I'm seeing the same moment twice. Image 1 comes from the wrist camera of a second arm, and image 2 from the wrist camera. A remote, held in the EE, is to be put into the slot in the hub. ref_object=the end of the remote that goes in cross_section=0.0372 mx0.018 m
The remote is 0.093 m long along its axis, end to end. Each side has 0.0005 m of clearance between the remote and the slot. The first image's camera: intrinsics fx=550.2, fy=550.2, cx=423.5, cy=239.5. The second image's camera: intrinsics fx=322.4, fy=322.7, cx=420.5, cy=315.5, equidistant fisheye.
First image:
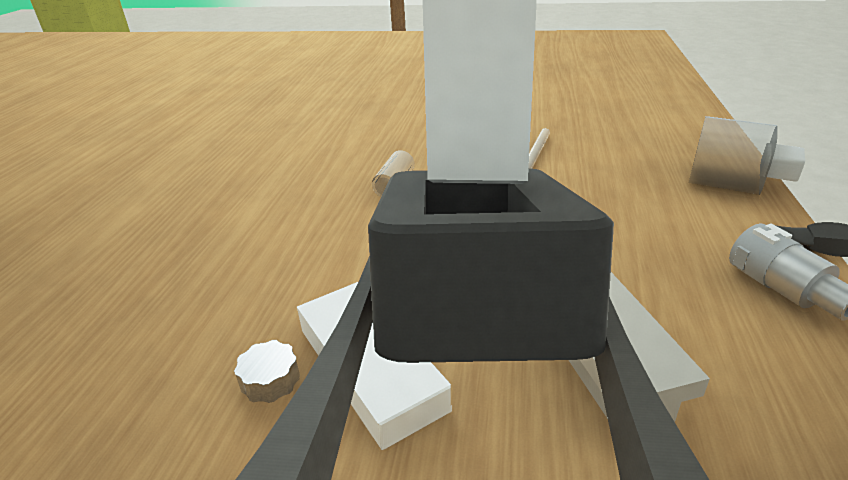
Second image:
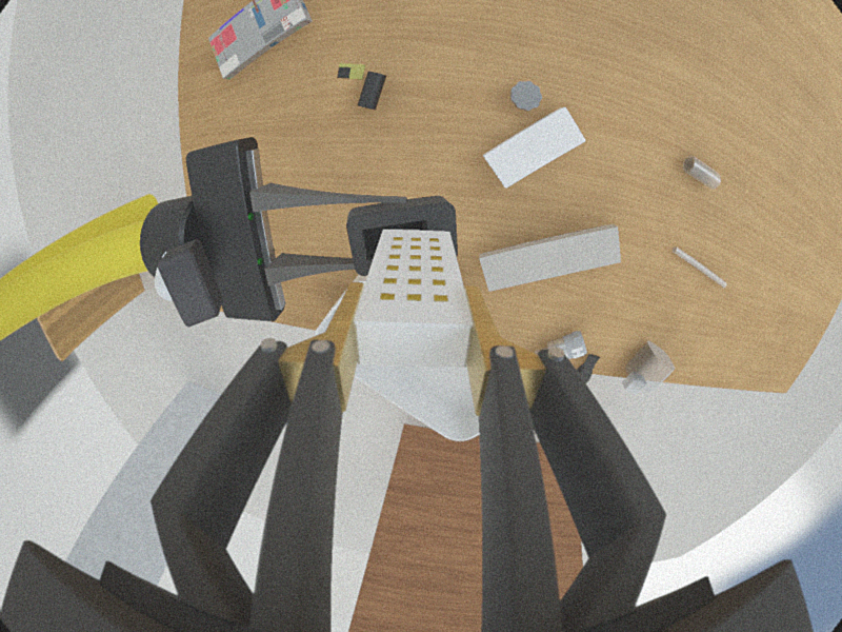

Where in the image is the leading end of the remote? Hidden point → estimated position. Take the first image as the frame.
[481, 156]
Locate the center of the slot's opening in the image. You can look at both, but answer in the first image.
[473, 193]
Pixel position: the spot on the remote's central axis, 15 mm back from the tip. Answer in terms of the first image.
[482, 84]
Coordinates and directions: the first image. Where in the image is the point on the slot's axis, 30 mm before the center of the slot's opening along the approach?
[472, 30]
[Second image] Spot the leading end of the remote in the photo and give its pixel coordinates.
[415, 244]
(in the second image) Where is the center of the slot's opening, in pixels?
[396, 240]
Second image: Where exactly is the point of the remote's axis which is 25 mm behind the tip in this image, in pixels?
[415, 262]
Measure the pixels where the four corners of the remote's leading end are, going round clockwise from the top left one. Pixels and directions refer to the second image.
[385, 230], [447, 232], [445, 258], [385, 256]
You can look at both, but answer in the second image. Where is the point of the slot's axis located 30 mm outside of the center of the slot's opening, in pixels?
[402, 259]
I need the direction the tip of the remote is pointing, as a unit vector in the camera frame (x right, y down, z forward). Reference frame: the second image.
[0.00, -0.55, 0.84]
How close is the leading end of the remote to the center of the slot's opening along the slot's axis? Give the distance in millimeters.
5.9 mm
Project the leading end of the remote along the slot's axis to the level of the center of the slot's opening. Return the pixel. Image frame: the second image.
[414, 241]
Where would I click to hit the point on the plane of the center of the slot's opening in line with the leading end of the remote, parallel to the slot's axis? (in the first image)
[481, 184]
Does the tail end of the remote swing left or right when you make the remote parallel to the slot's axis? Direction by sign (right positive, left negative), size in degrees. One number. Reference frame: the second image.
9
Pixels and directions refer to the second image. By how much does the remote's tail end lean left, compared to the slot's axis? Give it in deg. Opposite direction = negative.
9
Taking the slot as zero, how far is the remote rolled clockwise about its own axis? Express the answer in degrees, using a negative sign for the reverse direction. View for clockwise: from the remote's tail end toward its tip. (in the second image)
8
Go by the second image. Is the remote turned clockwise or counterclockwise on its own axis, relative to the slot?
clockwise
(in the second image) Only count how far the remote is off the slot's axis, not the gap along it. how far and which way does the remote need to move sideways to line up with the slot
9.7 mm left
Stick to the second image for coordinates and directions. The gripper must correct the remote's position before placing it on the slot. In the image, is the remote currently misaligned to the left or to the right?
To the right
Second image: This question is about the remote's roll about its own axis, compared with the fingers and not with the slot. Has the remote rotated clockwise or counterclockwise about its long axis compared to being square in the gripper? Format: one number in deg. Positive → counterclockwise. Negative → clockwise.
0
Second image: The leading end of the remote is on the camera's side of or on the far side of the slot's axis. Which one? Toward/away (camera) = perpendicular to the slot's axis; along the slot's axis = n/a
far side
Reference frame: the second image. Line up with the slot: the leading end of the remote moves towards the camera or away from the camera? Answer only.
towards
